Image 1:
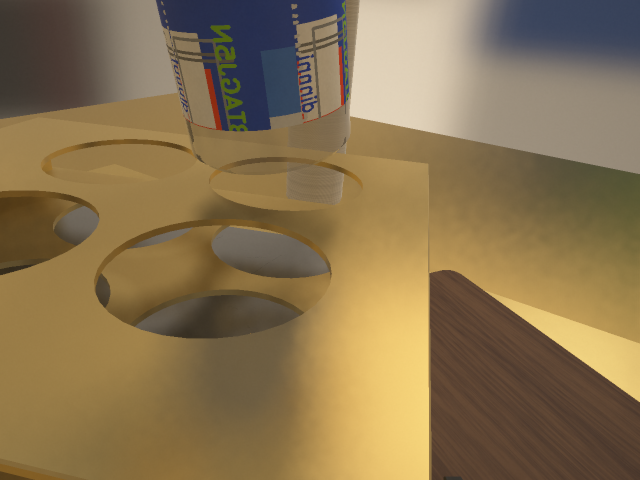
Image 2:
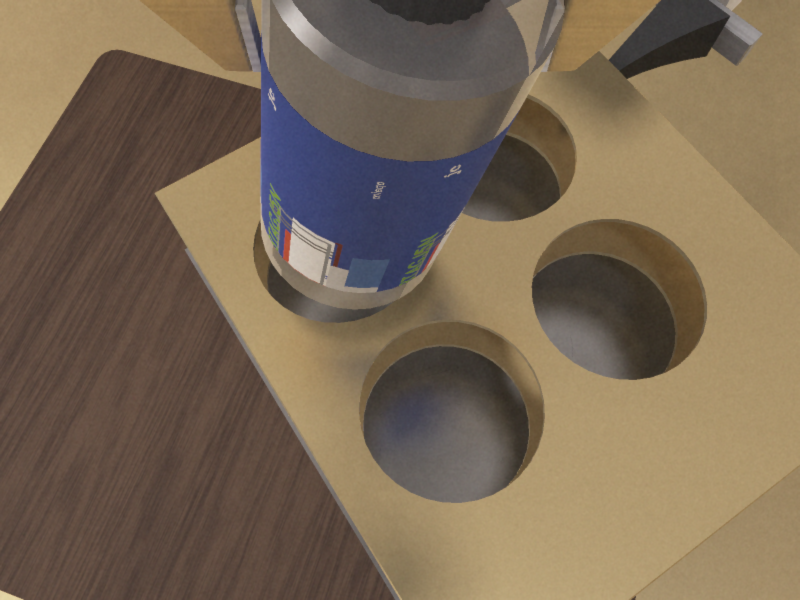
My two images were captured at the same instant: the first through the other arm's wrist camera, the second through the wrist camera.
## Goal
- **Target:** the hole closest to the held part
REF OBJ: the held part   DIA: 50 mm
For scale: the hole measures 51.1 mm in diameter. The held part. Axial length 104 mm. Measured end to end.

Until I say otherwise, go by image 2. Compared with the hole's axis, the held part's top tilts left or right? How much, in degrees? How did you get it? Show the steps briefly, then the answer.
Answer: Lower end at (350, 229)
50 mm back along its center line: (379, 122)
If it were straight, that would be at (335, 119)
The difference has a component of 43.2 px right
At about 4.65 px/mm, that's 43.2 / 4.65 = 9.3 mm
Its top leans asin(9.3 / 50) = 11° that way, so its lower end points left
=> right, 11°

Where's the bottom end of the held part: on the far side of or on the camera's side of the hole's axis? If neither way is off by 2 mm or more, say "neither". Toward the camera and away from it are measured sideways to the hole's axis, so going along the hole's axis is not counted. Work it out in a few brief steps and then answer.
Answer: Image 2: lower end at (350, 229), hole at (337, 243)
Image 1: lower end at (272, 141), hole at (286, 180)
Let g be the gap along the axis, d the offset away from image 2's camera, and s the offset to the right in image 2
s ≈ 4.4 mm
In image 2 it looks 3.3 mm out along the axis: 0.46 g + 0.89 d - 0.02 s = 3.3
In image 1 it looks 11.9 mm out along the axis: 0.94 g - 0.21 d - 0.27 s = 11.9
Solving: g = 13.2 mm, d = -3.0 mm
=> camera's side

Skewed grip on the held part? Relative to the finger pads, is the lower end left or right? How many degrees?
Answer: left, 11°

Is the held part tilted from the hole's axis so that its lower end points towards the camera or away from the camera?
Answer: away
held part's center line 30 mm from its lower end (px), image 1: (258, 43)
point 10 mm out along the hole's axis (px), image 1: (288, 151)
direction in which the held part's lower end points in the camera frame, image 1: [0.07, 0.83, 0.55]
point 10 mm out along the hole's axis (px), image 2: (334, 227)
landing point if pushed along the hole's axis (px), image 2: (353, 250)
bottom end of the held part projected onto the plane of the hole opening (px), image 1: (271, 181)

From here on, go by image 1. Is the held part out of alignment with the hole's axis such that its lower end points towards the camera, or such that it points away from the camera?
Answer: away

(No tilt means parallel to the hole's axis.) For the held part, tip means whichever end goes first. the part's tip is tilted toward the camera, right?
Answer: no

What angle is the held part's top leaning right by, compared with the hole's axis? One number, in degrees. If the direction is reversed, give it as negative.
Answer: -8

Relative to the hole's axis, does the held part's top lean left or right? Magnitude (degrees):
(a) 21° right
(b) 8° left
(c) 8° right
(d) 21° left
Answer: b
